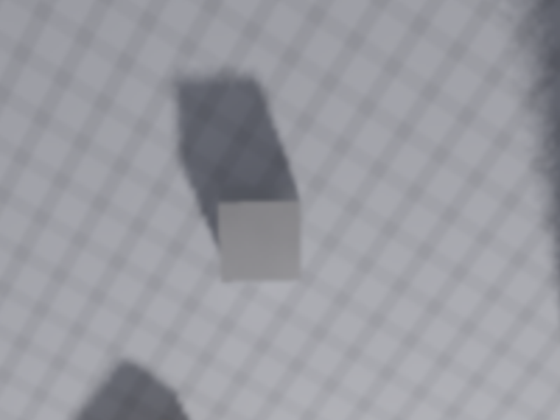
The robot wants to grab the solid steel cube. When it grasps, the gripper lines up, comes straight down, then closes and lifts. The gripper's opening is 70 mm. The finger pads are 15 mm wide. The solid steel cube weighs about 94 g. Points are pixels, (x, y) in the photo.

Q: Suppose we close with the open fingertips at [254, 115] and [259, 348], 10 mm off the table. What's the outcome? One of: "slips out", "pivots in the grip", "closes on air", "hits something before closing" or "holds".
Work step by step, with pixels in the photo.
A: Way in: clear.
The fingers overlap it by 13 mm from their tips.
Width at the pads: 22 mm
Once gripped, the pads press on it head-on.
Weight: about 94 g
Center of mass: [259, 232], 1 mm horizontally from the middle of where it's gripped
The pads can hold that.
Answer: holds
